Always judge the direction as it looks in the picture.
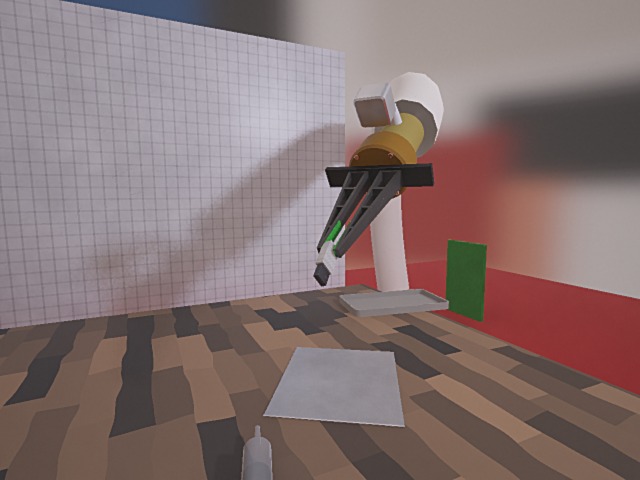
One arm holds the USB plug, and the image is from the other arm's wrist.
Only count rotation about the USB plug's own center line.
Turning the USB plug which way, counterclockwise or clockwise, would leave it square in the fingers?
clockwise
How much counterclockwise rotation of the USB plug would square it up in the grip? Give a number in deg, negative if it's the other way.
-14
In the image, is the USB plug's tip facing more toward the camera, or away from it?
toward
